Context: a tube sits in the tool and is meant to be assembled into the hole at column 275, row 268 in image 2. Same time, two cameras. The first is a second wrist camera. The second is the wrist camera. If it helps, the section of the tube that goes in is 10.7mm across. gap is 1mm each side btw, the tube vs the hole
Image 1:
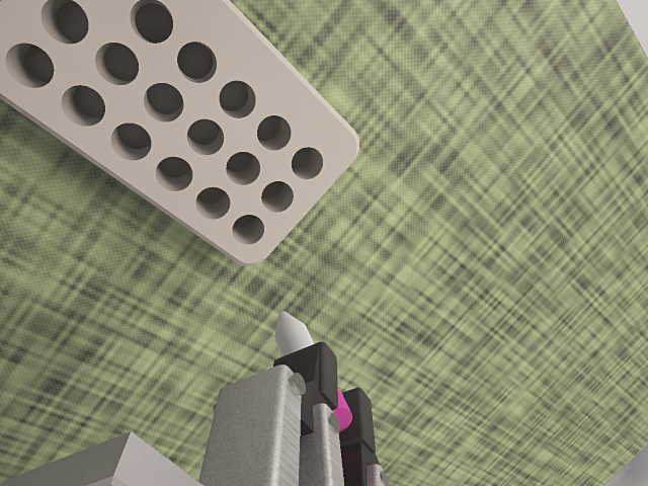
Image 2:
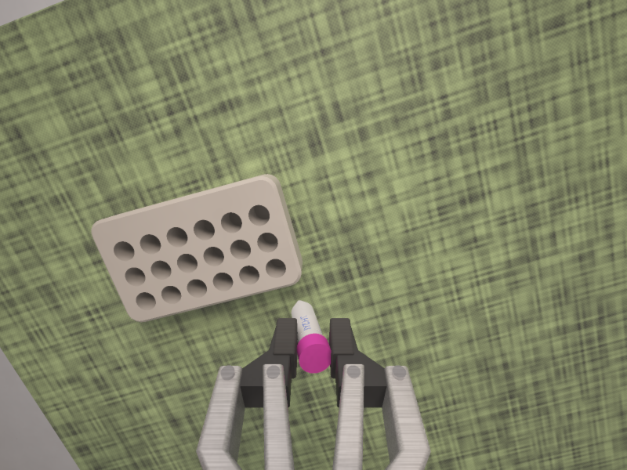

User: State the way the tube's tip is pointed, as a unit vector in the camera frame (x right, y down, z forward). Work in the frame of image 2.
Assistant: [-0.18, -0.27, 0.95]
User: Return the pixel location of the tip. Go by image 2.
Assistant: (299, 302)
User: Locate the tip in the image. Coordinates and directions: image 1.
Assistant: (282, 314)
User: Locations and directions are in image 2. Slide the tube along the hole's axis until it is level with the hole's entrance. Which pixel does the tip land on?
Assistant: (302, 274)
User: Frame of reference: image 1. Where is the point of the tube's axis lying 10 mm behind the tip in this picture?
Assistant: (291, 334)
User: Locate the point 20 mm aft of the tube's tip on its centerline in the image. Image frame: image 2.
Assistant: (305, 323)
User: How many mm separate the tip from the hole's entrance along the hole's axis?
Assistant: 38.7 mm
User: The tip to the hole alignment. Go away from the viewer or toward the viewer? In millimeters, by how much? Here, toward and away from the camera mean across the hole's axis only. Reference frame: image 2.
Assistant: 0.4 mm toward
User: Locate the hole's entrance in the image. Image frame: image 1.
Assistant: (248, 229)
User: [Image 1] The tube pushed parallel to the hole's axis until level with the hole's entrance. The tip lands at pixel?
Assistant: (263, 264)
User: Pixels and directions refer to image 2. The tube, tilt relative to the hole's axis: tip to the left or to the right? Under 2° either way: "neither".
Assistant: Left
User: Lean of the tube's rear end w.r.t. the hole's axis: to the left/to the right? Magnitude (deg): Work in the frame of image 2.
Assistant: 10° right
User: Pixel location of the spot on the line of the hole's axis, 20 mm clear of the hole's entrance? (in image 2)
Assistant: (271, 280)
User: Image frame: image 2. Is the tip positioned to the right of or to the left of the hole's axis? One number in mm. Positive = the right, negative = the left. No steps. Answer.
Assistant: 17.0
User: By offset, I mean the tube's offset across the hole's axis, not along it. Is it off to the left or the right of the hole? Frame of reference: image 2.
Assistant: right
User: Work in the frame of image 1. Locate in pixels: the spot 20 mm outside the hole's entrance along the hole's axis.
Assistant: (256, 250)
